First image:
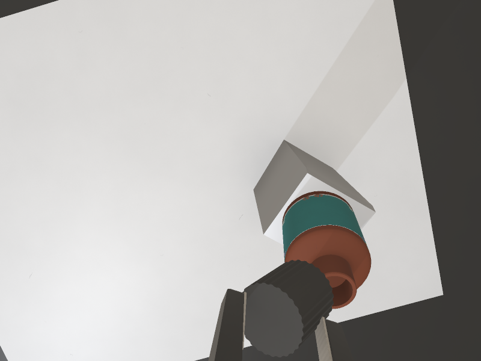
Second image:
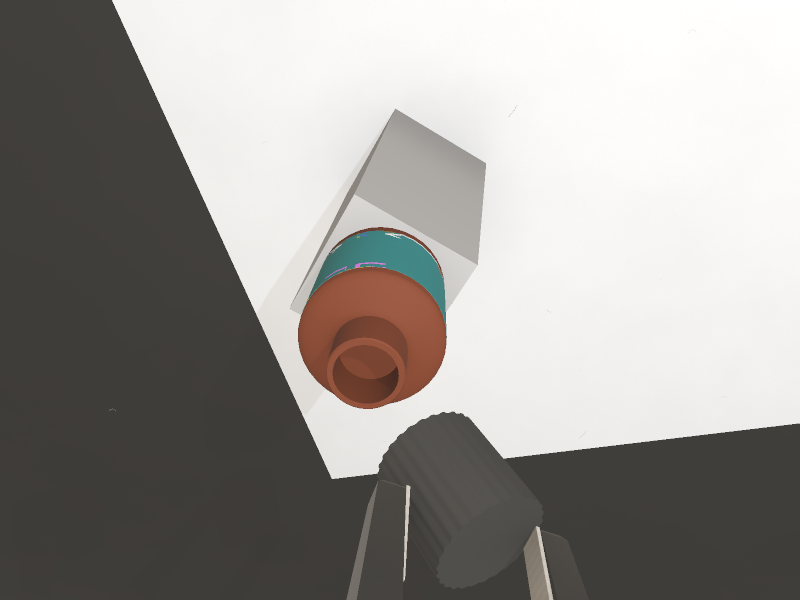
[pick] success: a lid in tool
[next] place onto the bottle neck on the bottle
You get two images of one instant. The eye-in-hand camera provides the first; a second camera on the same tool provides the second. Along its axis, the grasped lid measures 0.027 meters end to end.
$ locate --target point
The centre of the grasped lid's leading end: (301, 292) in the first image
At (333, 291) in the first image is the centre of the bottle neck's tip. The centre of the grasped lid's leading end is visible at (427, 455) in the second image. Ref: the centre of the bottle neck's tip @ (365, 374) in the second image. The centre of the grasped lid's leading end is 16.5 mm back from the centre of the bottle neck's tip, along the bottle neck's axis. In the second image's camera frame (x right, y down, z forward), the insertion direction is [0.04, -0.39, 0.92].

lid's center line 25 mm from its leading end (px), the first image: (270, 317)
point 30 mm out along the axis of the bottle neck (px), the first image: (345, 342)
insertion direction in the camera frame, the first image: [0.06, -0.41, 0.91]
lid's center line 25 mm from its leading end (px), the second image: (486, 537)
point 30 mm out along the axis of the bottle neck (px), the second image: (353, 443)
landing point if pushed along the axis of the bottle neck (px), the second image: (428, 418)
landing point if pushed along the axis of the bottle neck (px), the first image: (299, 267)
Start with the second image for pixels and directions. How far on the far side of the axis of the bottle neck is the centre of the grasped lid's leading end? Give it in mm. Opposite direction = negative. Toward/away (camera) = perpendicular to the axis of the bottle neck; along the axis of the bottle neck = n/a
+10.9
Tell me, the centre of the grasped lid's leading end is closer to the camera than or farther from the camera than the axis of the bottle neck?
farther
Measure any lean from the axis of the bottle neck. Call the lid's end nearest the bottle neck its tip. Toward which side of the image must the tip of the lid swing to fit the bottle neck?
Right
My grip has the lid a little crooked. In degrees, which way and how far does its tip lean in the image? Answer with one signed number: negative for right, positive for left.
31°
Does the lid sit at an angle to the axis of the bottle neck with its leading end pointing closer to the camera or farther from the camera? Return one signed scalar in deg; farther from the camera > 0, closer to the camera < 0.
-11
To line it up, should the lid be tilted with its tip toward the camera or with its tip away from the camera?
Tilt it 11° with its tip away from the camera.
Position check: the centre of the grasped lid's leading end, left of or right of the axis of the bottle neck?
right
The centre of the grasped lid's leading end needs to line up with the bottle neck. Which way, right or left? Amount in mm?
left, 16.8 mm
